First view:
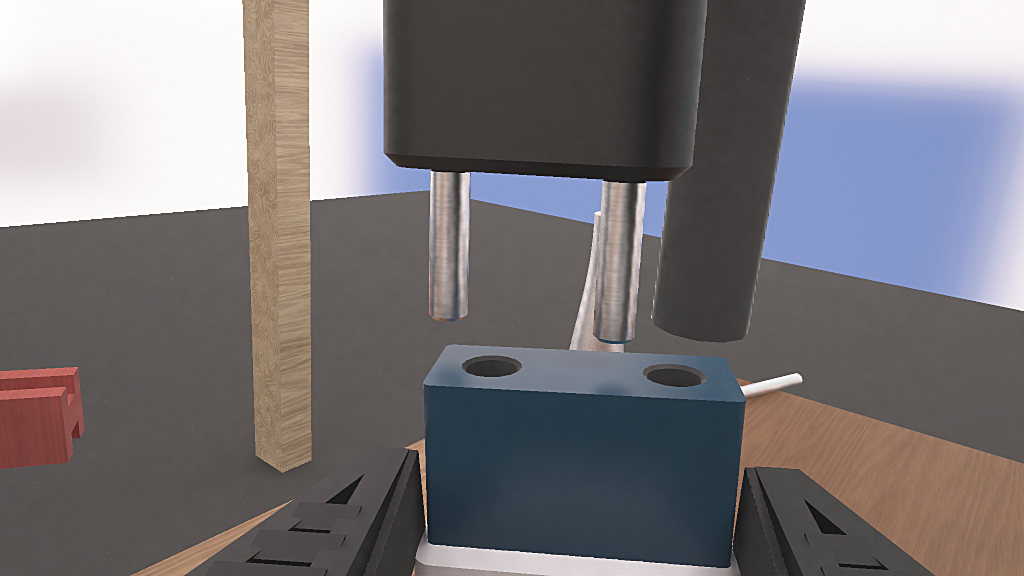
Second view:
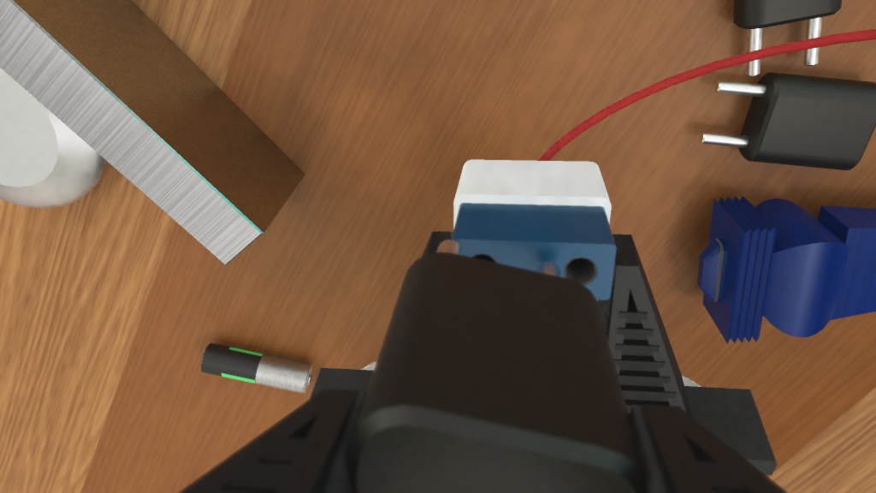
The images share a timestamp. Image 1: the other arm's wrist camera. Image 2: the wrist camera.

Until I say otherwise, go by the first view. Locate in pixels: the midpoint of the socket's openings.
(581, 370)
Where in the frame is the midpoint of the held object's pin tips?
(527, 328)
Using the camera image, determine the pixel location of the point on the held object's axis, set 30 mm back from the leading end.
(539, 39)
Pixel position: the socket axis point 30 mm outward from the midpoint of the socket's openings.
(591, 69)
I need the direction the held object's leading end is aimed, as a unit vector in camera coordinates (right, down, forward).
[-0.04, 0.97, 0.22]
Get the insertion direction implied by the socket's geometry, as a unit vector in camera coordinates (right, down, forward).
[0.00, 0.97, 0.25]
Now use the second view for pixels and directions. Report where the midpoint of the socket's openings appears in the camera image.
(530, 269)
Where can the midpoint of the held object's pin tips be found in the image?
(499, 259)
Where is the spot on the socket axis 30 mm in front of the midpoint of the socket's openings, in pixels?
(532, 367)
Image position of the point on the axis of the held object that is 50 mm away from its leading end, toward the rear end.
(494, 455)
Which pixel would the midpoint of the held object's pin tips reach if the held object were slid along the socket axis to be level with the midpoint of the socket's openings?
(499, 252)
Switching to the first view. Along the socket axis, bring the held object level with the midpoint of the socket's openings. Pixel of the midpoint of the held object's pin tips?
(527, 355)
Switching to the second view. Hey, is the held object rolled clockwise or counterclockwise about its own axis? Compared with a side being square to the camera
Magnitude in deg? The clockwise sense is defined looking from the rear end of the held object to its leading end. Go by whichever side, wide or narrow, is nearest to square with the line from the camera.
clockwise, 12 degrees
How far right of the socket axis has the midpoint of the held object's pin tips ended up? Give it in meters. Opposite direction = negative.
-0.0061
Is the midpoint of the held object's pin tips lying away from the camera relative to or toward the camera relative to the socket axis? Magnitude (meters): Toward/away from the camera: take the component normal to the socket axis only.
toward, 0.0037 m
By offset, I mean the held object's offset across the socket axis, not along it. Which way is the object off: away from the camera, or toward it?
toward
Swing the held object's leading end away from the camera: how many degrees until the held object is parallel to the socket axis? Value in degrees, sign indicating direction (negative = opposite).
-2
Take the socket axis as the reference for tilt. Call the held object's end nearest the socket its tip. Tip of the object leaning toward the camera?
No
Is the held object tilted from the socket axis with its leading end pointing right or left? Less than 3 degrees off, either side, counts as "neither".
neither
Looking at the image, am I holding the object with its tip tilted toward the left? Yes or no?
Yes
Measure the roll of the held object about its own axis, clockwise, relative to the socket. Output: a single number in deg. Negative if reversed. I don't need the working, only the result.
12
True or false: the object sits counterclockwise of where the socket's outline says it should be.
False.
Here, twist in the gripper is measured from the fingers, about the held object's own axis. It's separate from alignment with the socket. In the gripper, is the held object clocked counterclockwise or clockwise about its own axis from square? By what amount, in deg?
clockwise, 12 degrees
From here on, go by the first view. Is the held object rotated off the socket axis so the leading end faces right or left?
left
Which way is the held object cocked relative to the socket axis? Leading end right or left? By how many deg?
left, 2 degrees
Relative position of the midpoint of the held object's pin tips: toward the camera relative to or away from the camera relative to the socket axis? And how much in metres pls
away, 0.0040 m
